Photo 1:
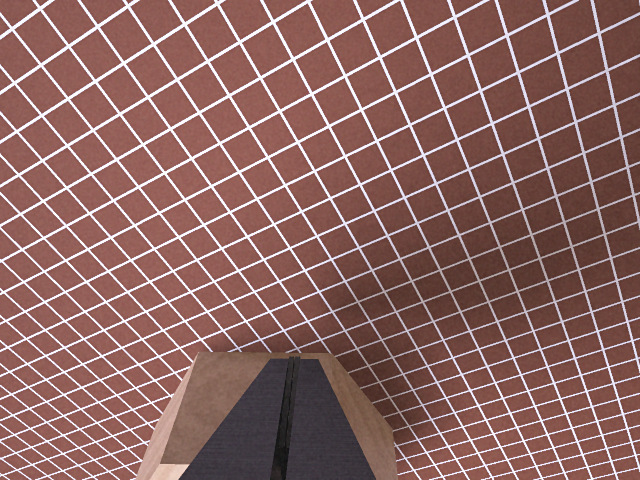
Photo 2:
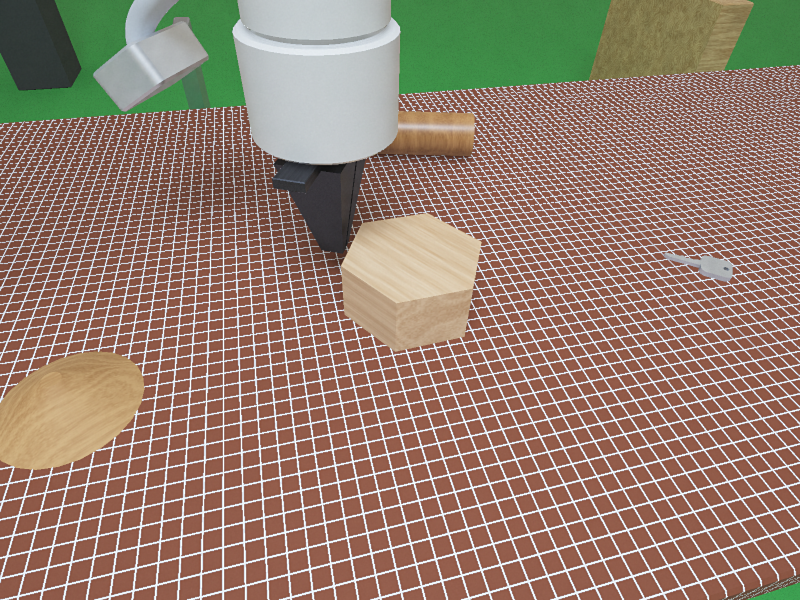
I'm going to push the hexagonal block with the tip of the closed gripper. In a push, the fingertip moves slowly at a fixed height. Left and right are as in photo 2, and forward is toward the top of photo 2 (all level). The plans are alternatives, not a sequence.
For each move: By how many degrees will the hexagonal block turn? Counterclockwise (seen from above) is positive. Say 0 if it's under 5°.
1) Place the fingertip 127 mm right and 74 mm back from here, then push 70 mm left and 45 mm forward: 0
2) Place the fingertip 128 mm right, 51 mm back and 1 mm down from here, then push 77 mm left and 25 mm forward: 0
